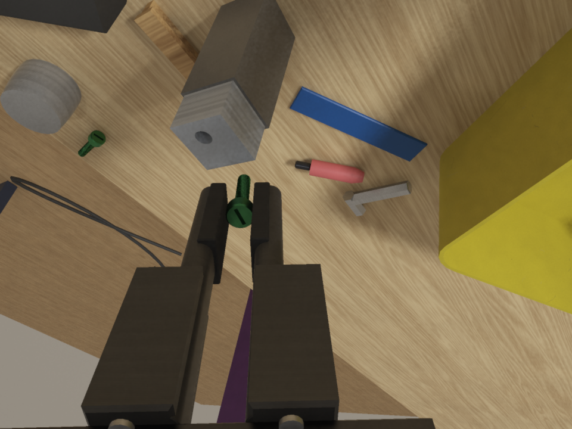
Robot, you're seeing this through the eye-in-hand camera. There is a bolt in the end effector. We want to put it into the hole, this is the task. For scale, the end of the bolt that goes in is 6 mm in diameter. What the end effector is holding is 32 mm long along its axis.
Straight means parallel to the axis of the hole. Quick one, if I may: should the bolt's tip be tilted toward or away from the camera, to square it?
Toward
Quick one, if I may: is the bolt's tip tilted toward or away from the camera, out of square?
Away
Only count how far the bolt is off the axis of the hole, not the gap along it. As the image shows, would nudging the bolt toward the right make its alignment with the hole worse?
Yes
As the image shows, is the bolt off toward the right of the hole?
Yes
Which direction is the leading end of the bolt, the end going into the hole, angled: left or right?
left
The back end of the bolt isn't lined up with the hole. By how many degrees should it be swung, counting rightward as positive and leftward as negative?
-3°
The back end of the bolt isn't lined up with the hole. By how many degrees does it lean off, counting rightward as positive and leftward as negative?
+3°
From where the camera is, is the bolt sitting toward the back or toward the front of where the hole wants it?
back
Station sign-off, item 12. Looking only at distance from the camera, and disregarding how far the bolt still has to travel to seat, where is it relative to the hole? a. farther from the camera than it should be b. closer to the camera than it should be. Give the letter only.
a
